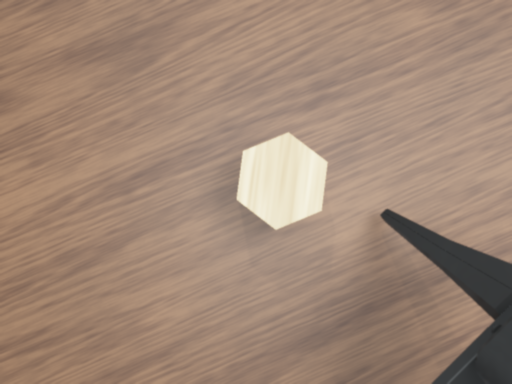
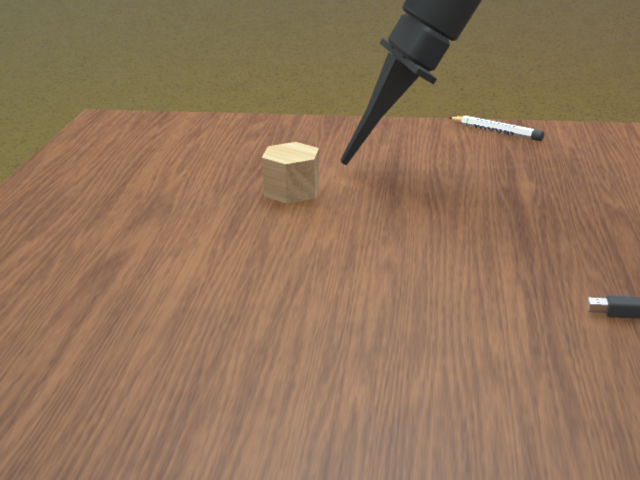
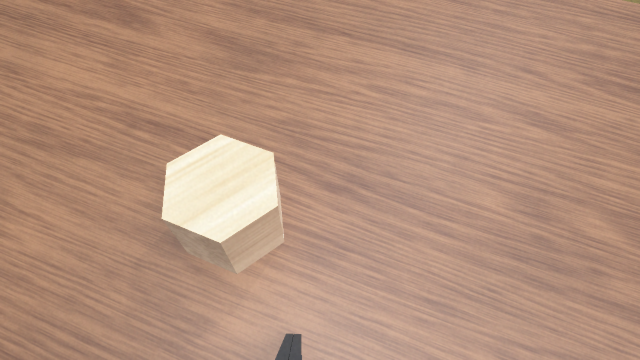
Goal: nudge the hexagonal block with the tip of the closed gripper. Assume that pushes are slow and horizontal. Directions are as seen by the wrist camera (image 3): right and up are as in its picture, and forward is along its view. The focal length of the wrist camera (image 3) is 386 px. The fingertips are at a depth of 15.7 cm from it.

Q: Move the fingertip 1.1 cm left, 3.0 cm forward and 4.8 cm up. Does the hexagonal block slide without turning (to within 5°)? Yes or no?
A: No
